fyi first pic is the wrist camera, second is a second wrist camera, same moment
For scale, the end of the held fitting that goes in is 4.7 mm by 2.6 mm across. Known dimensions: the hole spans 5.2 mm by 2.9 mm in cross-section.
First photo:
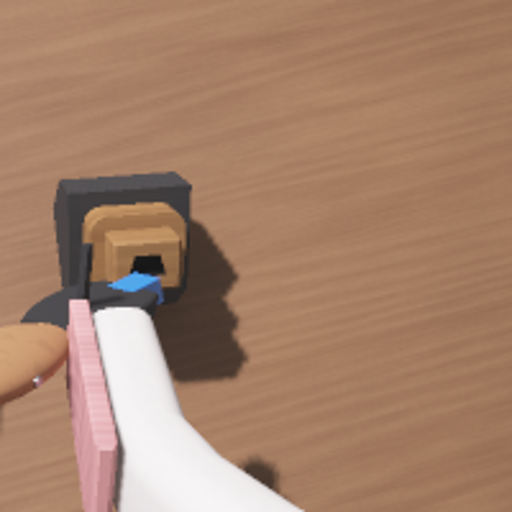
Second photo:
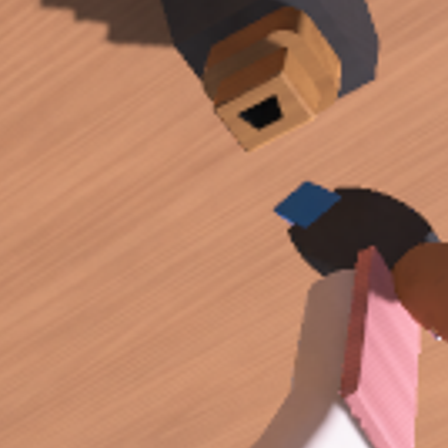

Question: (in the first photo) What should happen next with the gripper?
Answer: Swing the held fitting's back end 39 degrees right and 3 degrees down in the image, pivoting on its leading end. Twist it 5 degrees counterclockwise, as seen from its back end. Shift the held fitting 4.1 mm right and 2.9 mm down in the image. Then guide it straight in.
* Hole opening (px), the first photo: [147, 266]
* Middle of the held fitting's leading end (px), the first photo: [146, 285]
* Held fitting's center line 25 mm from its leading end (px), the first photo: [29, 347]
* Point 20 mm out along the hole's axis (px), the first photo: [189, 321]
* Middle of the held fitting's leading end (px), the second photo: [294, 204]
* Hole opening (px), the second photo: [263, 114]
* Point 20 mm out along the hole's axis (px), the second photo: [239, 222]
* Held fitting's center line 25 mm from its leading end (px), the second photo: [434, 275]
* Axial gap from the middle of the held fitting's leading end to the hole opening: 15.9 mm
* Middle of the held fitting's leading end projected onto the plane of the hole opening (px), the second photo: [309, 119]
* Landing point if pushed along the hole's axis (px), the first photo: [118, 245]
